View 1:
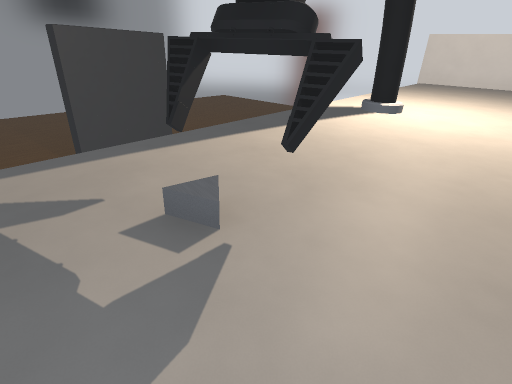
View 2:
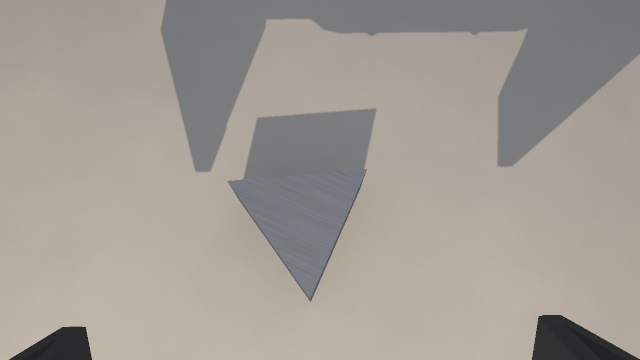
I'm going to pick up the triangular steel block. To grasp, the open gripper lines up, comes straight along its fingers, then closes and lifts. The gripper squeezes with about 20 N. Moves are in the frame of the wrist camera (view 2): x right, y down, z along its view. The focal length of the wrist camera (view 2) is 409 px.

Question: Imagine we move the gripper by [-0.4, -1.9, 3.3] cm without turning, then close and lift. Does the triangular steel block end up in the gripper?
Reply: No

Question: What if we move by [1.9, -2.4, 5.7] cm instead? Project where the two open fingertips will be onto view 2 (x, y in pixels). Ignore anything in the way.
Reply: [231, 223] and [506, 217]
